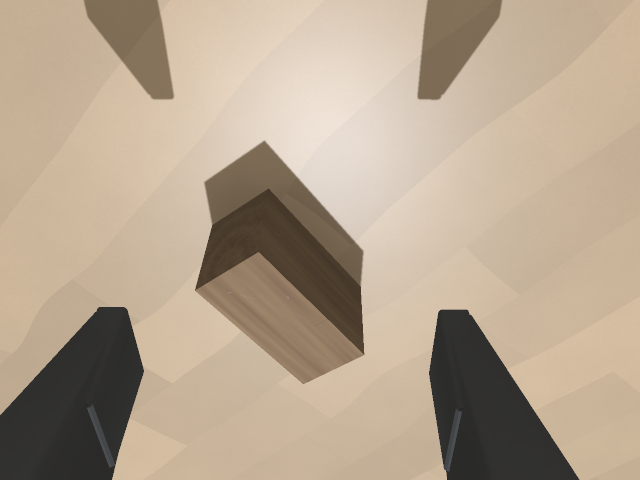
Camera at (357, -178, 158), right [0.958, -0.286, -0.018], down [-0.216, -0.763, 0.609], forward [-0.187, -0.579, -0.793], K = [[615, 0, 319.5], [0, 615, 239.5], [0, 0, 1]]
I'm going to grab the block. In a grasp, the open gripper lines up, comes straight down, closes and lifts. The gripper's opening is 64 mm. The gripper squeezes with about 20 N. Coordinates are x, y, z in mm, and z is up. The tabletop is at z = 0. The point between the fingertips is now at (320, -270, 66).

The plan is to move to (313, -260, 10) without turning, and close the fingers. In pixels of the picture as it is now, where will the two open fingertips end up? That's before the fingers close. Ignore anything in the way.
(150, 173) and (378, 173)

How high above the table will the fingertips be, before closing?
10 mm

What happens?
A finger catches its edge, and pushes it aside.

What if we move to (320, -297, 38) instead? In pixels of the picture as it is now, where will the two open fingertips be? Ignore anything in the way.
(207, 331) and (437, 333)

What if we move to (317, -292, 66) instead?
(167, 405) and (436, 408)
